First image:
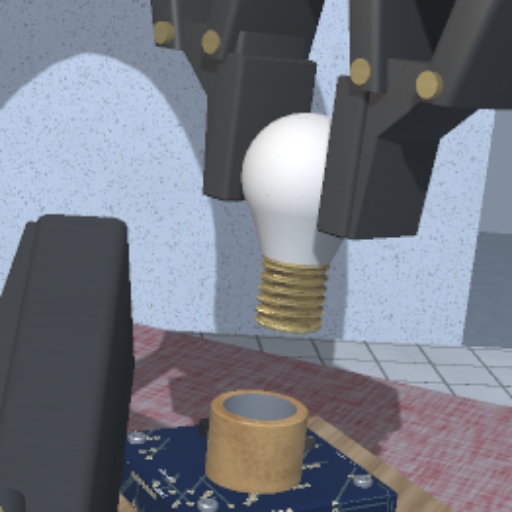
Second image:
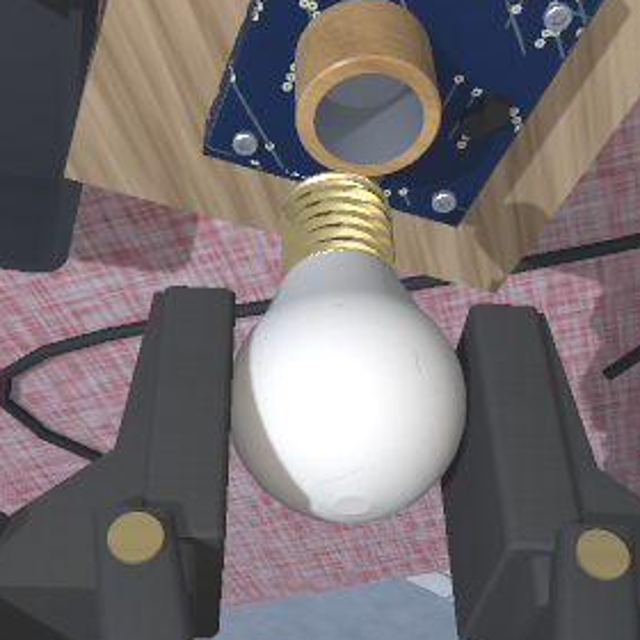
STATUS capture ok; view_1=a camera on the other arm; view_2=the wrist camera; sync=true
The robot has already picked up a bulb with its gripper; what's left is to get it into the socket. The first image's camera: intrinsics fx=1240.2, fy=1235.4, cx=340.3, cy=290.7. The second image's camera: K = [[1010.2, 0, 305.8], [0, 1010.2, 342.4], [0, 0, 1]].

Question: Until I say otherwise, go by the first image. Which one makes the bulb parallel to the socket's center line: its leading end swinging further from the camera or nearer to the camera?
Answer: further
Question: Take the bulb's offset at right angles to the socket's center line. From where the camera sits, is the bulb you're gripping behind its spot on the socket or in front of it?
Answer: In front
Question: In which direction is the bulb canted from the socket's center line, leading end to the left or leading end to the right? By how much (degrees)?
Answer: left, 1 degree
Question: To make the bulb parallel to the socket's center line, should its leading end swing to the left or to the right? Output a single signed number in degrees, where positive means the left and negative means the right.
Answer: -1
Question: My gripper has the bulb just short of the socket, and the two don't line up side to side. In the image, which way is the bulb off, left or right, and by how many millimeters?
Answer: Right, 4 mm
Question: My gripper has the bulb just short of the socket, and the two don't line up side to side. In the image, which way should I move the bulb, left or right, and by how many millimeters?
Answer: Left, 4 mm
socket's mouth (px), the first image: [260, 406]
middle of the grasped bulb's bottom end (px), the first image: [287, 324]
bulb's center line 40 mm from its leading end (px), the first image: [313, 126]
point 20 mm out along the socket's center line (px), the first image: [269, 314]
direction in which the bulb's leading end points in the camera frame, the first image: [-0.13, 0.96, 0.23]
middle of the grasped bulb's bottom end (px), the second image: [335, 210]
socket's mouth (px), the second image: [368, 120]
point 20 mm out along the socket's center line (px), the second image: [378, 216]
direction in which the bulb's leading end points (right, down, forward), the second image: [-0.02, -0.77, 0.64]
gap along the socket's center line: 19 mm
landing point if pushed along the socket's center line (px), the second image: [330, 118]
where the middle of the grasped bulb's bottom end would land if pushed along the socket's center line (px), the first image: [278, 414]
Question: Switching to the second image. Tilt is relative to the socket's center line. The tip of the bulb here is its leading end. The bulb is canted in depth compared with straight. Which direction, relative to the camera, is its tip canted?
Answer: Toward the camera
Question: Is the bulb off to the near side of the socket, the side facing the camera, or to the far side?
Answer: near
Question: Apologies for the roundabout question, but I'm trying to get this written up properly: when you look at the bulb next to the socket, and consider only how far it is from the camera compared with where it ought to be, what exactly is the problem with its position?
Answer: It's too close to the camera
